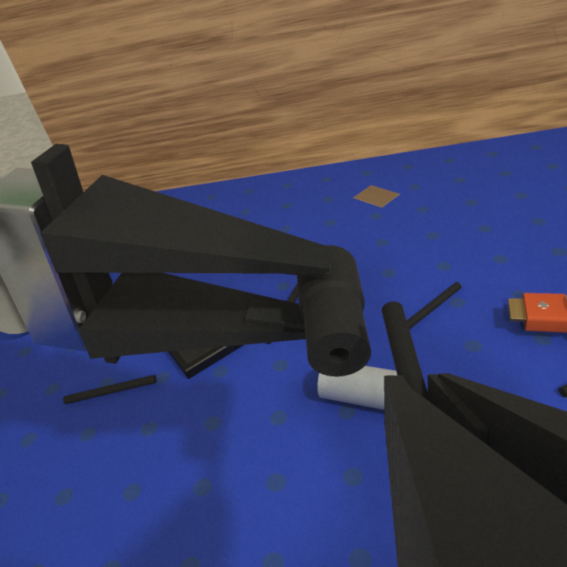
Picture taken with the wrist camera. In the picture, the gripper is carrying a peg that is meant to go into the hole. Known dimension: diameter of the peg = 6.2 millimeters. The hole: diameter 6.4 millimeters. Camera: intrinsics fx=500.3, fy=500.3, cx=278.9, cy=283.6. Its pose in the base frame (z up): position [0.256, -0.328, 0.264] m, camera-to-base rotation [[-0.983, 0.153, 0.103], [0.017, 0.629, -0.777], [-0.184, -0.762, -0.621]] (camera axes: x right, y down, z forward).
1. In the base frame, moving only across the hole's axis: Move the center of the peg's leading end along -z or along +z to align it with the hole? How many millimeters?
17 mm -z
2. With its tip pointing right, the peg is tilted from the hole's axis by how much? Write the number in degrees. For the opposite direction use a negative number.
1
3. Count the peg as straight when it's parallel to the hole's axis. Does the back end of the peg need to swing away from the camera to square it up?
No
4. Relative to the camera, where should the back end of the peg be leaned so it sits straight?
Toward the camera
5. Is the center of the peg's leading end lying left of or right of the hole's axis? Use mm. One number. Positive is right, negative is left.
18
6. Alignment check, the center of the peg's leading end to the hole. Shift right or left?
left
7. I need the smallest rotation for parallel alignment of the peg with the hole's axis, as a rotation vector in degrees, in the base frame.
[2, 0, 0]
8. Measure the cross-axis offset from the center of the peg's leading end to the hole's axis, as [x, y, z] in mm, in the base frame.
[17.4, 0.1, -16.9]
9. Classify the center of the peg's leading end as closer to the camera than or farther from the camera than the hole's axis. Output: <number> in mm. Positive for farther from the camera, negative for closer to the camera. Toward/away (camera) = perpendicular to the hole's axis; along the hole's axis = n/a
-16
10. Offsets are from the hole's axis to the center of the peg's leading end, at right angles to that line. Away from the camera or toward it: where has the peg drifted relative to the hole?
Toward it
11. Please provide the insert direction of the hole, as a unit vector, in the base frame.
[0.00, -1.00, 0.00]
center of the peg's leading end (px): (392, 309)
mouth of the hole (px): (339, 355)
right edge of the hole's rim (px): (349, 353)
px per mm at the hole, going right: 3.2
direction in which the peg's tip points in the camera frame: [-0.02, -0.66, 0.75]
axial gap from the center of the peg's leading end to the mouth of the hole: 0 mm
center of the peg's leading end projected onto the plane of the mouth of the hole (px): (391, 308)
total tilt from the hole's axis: 2 deg
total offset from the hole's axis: 24 mm
